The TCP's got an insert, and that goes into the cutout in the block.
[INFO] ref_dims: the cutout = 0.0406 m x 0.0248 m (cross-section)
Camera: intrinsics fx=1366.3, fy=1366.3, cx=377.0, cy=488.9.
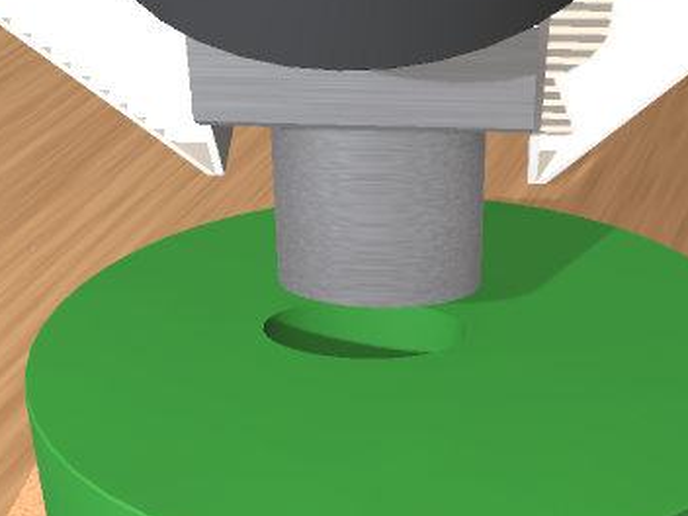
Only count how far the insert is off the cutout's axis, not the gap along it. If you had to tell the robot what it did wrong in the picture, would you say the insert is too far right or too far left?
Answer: I'd say it's too far right.
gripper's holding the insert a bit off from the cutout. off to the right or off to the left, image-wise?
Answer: to the right
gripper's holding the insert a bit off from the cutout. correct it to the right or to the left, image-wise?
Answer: to the left
